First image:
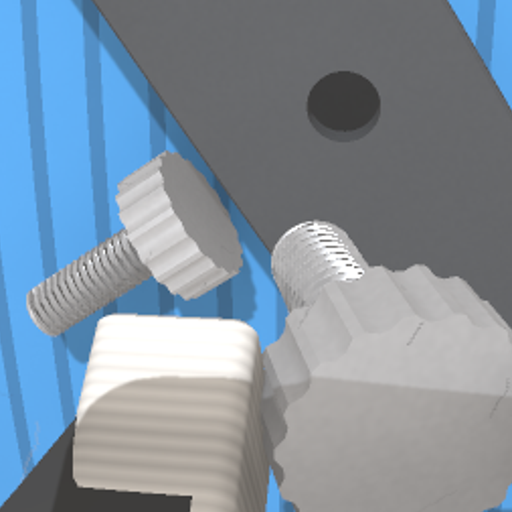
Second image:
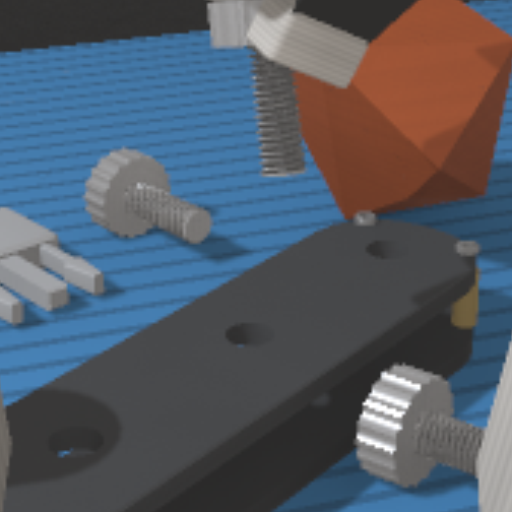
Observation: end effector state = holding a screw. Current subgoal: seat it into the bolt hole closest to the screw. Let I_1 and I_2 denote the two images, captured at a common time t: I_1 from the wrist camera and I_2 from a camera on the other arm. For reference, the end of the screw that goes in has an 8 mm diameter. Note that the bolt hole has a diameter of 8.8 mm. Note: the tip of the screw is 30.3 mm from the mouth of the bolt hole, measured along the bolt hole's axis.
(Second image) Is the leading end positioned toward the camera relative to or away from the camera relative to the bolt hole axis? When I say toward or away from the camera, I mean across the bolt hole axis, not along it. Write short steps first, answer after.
The second image: leading end at (284, 173), bolt hole at (250, 334)
The first image: leading end at (311, 258), bolt hole at (343, 107)
Let g be the gap along the axis, d the offset away from the second image's camera, and s the offset to the right in the second image
s ≈ 5.9 mm
In the second image it looks 26.6 mm out along the axis: 0.89 g + 0.46 d - 0.01 s = 26.6
In the first image it looks -2.6 mm across the axis (right is positive): 0.94 d - 0.33 s = -2.6
Solving: g = 30.3 mm, d = -0.7 mm
Answer: toward
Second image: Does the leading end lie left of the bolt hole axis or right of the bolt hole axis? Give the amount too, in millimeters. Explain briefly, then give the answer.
Leading end at (284, 173), bolt hole at (250, 334)
Gap along the axis ≈ 30.3 mm
Pushed straight in, it lands at (284, 335)
Its miss has a component of 34.2 px right
Scale that way ≈ 5.76 px/mm
Offset = 34.2 / 5.76 = 5.9 mm
Answer: right, 5.9 mm
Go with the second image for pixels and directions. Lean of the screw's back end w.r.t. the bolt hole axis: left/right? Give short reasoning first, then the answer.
Leading end at (284, 173)
10 mm back along its center line: (277, 113)
If it were straight, that would be at (283, 116)
The difference has a component of 6.0 px left
At about 6.07 px/mm, that's 6.0 / 6.07 = 1.0 mm
Its back end leans asin(1.0 / 10) = 6° that way, so its leading end points right
Answer: left
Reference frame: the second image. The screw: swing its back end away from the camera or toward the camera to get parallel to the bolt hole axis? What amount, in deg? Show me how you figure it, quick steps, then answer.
If it were straight, the screw would be seen about 68° from end-on
It's seen about 83° from end-on
Its back end leans 83 - 68 = 15° away from the camera, so its leading end points toward the camera
Answer: toward, 15°
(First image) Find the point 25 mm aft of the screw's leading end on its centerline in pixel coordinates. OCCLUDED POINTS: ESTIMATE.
(396, 406)
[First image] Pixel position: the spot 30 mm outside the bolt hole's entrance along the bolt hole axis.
(341, 203)
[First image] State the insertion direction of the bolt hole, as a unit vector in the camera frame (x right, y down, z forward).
[-0.03, -0.43, 0.90]
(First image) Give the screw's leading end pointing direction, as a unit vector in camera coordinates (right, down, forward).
[-0.30, -0.41, 0.86]
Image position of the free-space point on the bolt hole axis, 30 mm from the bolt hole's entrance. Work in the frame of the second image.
(248, 174)
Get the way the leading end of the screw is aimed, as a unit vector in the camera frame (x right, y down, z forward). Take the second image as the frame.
[0.11, 0.99, 0.12]
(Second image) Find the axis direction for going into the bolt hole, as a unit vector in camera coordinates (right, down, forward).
[0.01, 0.93, 0.37]
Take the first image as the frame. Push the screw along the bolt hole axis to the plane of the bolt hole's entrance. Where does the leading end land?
(321, 149)
